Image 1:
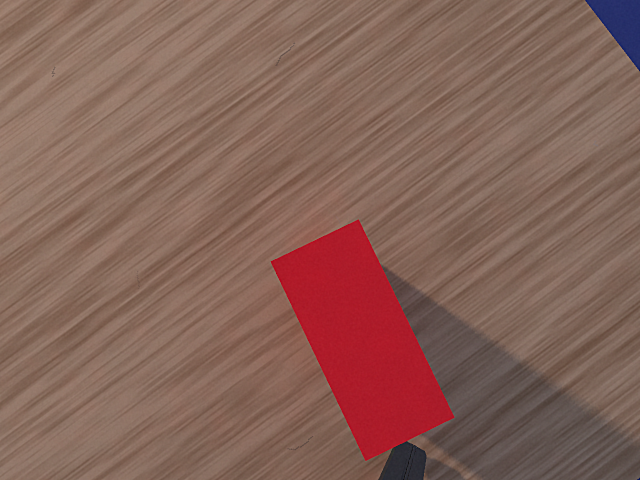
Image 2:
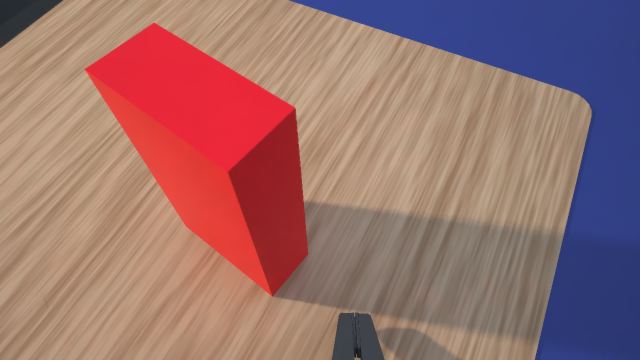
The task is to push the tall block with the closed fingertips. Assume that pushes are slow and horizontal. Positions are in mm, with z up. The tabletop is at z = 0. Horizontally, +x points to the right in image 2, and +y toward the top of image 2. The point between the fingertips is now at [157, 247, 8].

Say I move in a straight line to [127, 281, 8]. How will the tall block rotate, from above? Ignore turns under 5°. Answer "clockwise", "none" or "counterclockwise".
counterclockwise
